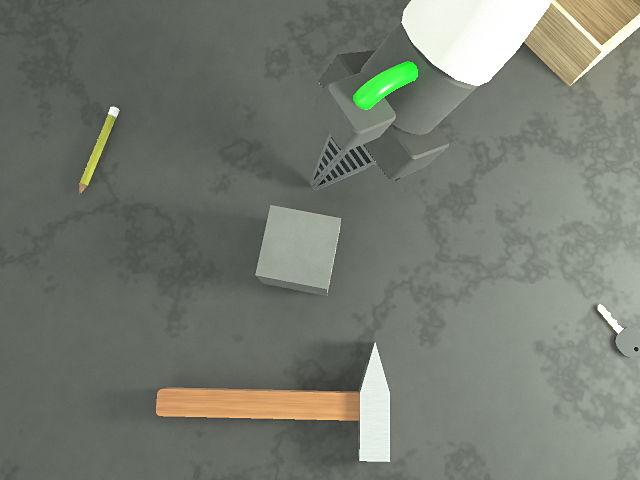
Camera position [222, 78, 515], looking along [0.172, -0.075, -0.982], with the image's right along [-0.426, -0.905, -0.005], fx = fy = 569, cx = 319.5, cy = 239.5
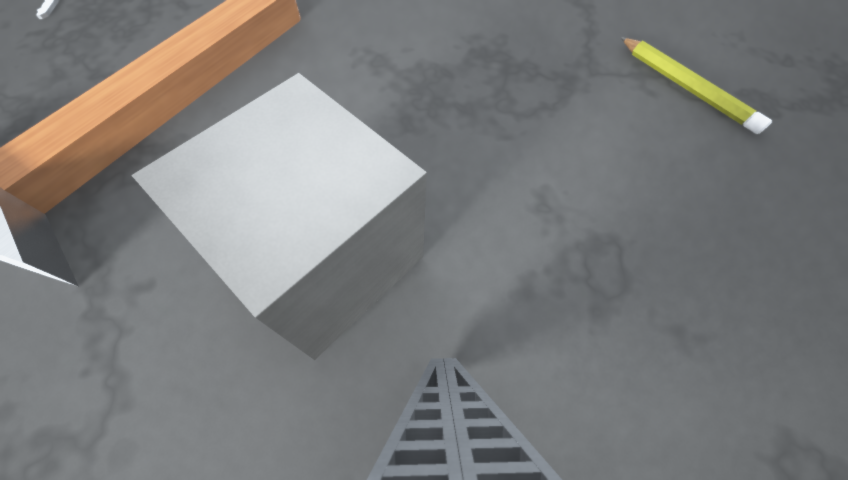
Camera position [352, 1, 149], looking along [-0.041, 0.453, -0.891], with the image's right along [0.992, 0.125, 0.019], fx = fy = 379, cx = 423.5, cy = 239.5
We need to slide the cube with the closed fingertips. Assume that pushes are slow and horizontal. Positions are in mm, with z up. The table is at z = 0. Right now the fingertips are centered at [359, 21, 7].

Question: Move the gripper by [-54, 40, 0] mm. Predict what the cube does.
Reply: It slides along with almost no turn.

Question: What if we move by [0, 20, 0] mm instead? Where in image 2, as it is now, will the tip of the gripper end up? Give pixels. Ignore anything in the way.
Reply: [448, 316]
